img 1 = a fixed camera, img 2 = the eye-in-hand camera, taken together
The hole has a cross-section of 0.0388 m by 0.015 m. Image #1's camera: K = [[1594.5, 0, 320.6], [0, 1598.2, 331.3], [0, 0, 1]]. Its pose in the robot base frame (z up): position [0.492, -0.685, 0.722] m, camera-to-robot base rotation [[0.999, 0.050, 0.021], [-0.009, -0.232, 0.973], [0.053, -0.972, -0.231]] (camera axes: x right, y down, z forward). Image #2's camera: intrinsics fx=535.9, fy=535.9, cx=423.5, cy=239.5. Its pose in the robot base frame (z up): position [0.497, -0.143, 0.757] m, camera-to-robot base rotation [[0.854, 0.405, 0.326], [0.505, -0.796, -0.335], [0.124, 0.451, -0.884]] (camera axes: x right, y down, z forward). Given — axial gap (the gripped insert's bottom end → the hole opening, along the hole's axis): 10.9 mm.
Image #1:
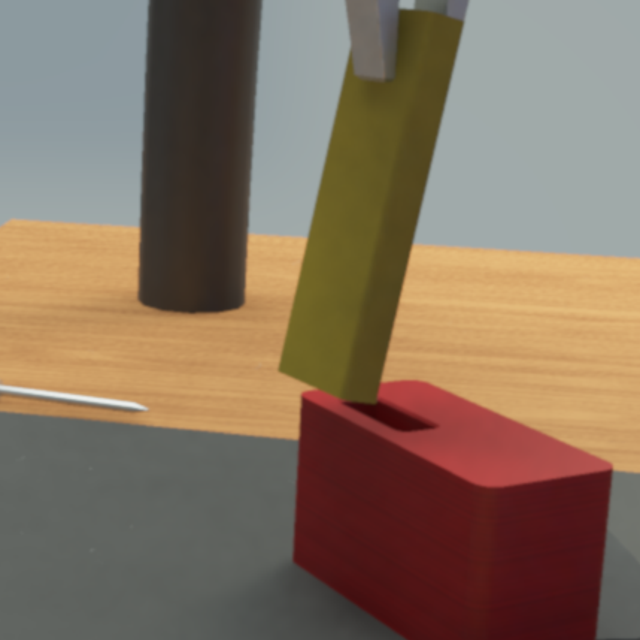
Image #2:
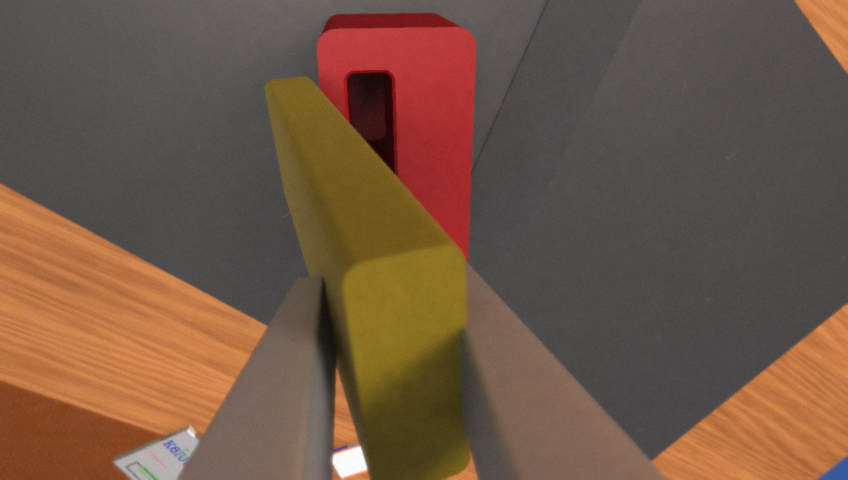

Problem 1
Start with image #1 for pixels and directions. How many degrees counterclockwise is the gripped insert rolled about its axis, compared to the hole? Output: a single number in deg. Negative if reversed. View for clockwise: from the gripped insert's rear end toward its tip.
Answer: 3

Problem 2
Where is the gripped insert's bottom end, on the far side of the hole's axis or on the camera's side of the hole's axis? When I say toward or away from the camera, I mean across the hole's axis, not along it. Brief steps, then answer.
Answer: Image #1: tip at (325, 386), hole at (387, 413)
Image #2: tip at (298, 140), hole at (372, 131)
Let g be the gap along the axis, d the offset away from image #1's camera, and s the offset to the right in image #1
s ≈ -20.4 mm
In image #1 it looks 7.0 mm out along the axis: 0.96 g + 0.28 d + 0.01 s = 7.0
In image #2 it looks -0.2 mm out along the axis: 0.27 g - 0.75 d + 0.6 s = -0.2
Solving: g = 11.0 mm, d = -12.1 mm
Answer: Camera's side

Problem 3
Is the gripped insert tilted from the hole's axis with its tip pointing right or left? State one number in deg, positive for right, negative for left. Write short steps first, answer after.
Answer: Tip at (325, 386)
50 mm back along its center line: (360, 233)
If it were straight, that would be at (334, 231)
The difference has a component of 26.3 px right
At about 3.19 px/mm, that's 26.3 / 3.19 = 8.2 mm
Its rear end leans asin(8.2 / 50) = 9° that way, so its tip points left
Answer: -9

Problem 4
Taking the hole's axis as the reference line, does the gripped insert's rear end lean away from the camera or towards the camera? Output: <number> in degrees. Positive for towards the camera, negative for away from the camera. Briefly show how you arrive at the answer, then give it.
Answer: If it were straight, the gripped insert would be seen about 75° from end-on
It's seen about 82° from end-on
Its rear end leans 82 - 75 = 7° away from the camera, so its tip points towards the camera
Answer: -7
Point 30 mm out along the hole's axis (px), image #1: (393, 323)
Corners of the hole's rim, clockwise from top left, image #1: (336, 399), (374, 395), (440, 426), (401, 432)
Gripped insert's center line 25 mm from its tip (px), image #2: (309, 163)
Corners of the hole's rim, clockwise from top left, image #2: (346, 73), (392, 72), (395, 184), (353, 185)
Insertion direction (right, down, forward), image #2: [-0.12, -0.45, 0.88]
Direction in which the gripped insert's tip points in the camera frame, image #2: [-0.32, -0.42, 0.85]
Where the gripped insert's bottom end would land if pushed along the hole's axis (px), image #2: (301, 130)
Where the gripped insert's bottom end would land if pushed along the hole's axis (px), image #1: (323, 419)

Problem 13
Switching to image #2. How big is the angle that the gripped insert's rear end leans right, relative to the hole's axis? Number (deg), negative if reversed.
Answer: 12

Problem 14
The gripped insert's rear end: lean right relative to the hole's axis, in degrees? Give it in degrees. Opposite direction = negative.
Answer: 12
